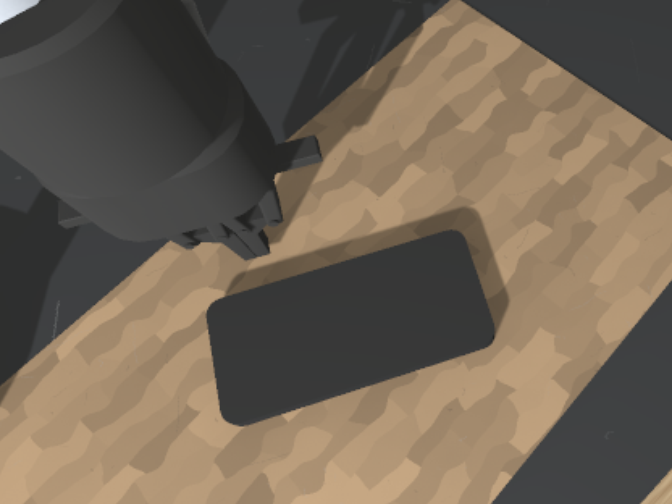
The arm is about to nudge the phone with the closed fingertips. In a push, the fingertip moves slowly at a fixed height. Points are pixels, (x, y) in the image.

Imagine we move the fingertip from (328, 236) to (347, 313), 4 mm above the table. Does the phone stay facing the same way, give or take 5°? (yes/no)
yes
